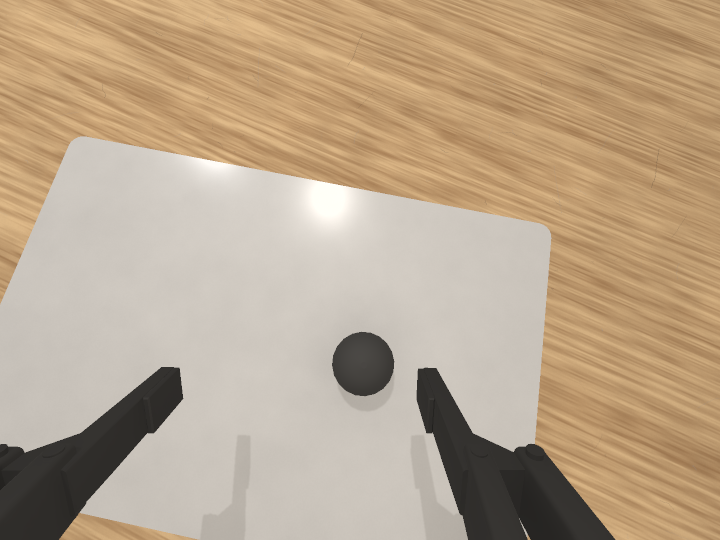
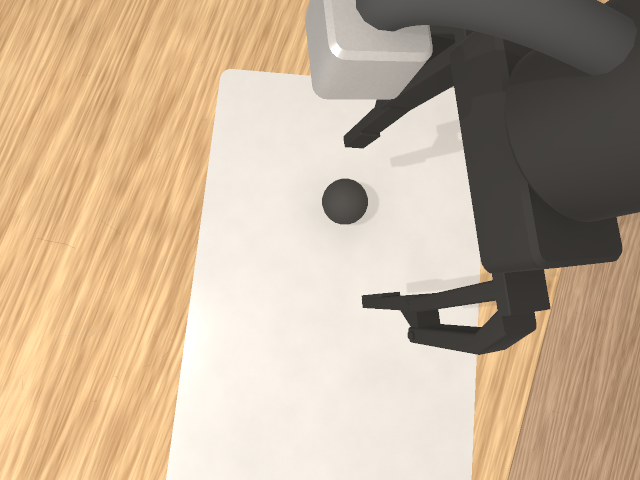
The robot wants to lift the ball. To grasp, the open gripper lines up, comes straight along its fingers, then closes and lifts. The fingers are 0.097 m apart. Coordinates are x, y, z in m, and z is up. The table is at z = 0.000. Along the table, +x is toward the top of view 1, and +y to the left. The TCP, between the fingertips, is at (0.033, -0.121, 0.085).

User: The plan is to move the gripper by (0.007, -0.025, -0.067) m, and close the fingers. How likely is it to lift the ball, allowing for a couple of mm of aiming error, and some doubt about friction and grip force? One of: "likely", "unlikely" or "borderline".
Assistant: likely

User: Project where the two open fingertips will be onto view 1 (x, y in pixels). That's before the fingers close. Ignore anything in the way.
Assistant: (279, 358) and (437, 358)

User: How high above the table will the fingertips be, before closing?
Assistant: 0.018 m

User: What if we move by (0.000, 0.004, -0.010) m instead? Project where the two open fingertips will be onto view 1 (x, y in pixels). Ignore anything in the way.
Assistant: (183, 380) and (402, 380)

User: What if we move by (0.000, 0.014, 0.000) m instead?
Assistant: (146, 383) and (382, 383)
